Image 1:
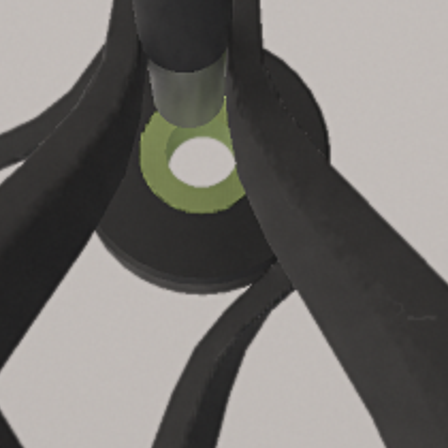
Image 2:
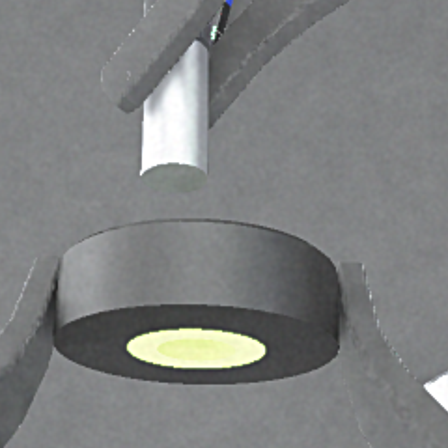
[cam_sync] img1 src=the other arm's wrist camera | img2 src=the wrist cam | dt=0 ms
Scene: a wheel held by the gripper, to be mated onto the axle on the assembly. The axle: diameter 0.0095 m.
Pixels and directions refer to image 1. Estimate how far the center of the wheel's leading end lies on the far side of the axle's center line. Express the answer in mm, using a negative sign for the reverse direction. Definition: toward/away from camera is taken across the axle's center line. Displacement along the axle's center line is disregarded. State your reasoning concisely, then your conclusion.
Image 1: leading end at [201, 151], axle at [189, 93]
Image 2: leading end at [199, 272], axle at [174, 178]
Let g be the gap along the axis, d the offset away from image 1's camera, and s the offset to the right in image 1
s ≈ 1.3 mm
In image 1 it looks 8.3 mm out along the axis: 0.34 g - 0.94 d + 0.01 s = 8.3
In image 2 it looks 12.7 mm out along the axis: 0.89 g + 0.27 d + 0.37 s = 12.7
Solving: g = 14.8 mm, d = -3.5 mm
=> -3.5

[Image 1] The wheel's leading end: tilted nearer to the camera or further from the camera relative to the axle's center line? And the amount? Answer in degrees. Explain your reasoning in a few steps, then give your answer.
Leading end at [201, 151]
10 mm back along its center line: [202, 168]
If it were straight, that would be at [202, 169]
The difference has a component of 1.6 px further from the camera
At about 6.37 px/mm, that's 1.6 / 6.37 = 0.3 mm
Its rear end leans asin(0.3 / 10) = 2° that way, so its leading end points nearer to the camera
=> nearer, 2 deg

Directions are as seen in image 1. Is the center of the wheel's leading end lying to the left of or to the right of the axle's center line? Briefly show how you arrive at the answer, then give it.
Leading end at [201, 151], axle at [189, 93]
Gap along the axis ≈ 14.8 mm
Pushed straight on, it lands at [200, 118]
Its miss has a component of 9.9 px to the right
Scale that way ≈ 7.58 px/mm
Offset = 9.9 / 7.58 = 1.3 mm
=> right

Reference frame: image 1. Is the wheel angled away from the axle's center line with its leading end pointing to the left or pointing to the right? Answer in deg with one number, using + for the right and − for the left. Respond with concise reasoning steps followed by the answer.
Leading end at [201, 151]
10 mm back along its center line: [202, 168]
If it were straight, that would be at [202, 169]
The difference has a component of 0.1 px to the left
At about 6.54 px/mm, that's 0.1 / 6.54 = 0.0 mm
Its rear end leans asin(0.0 / 10) = 0° that way
=> 0

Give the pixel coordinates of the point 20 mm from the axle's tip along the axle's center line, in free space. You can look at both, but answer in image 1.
[192, 138]

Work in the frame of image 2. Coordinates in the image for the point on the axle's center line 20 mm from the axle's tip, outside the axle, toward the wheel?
[171, 310]

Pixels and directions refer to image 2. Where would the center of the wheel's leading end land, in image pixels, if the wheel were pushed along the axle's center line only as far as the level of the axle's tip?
[199, 175]

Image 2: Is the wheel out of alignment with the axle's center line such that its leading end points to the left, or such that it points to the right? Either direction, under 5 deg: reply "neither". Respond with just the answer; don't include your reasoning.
neither

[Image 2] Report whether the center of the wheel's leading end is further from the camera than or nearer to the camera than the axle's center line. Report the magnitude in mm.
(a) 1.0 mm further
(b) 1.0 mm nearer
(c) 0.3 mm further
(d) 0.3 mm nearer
b

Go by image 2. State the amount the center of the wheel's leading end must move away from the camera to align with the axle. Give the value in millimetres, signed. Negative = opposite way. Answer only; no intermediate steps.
+1.0

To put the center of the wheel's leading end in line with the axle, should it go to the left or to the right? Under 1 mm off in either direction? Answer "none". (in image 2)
left
